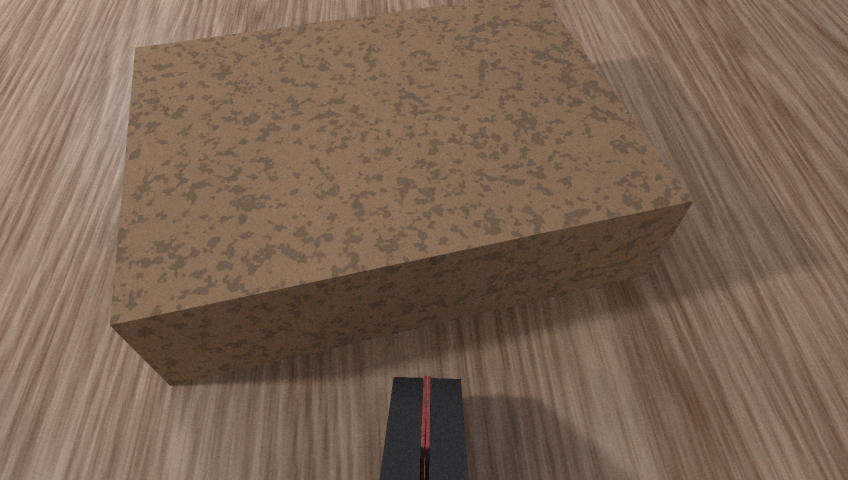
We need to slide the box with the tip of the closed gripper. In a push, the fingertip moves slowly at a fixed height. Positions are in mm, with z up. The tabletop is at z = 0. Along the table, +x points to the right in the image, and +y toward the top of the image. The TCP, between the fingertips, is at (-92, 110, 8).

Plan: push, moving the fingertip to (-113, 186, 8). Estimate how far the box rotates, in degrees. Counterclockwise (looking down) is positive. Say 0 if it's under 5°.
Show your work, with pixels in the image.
The push goes from (426, 403) to (365, 183).
In the image, it goes mostly up.
The center of mass is at (384, 158). Projected to the push's height, it's at (385, 179).
The push's line passes left of the center of mass.
Pushing up, left of the center of mass, turns it clockwise.
Answer: -16
